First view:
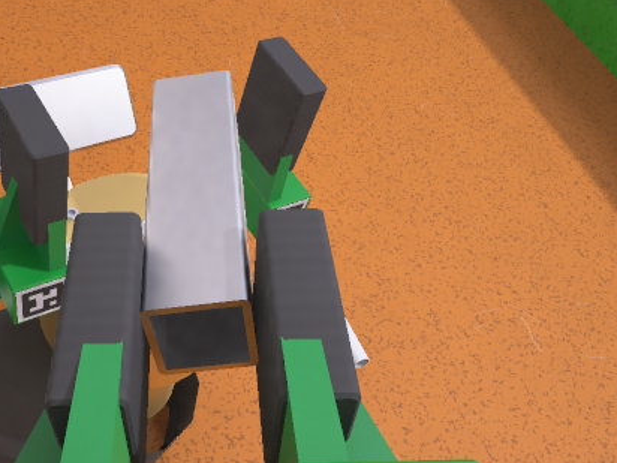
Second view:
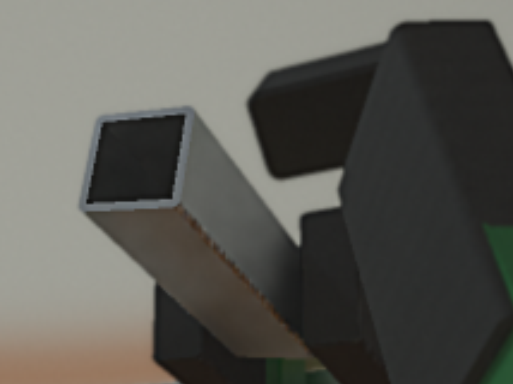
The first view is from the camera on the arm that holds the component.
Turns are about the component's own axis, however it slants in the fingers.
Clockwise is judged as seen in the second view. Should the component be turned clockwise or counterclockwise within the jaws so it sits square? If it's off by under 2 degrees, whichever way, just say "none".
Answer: Counterclockwise
